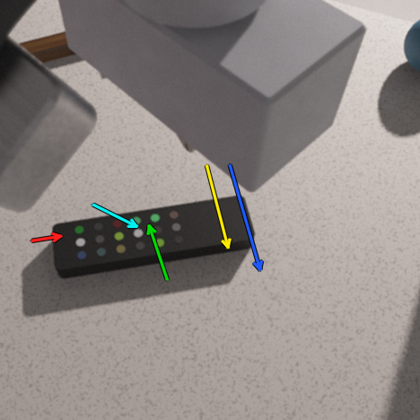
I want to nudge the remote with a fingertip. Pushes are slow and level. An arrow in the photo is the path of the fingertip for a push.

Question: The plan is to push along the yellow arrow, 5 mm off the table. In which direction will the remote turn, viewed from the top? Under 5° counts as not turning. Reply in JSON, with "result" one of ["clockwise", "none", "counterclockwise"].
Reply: {"result": "clockwise"}
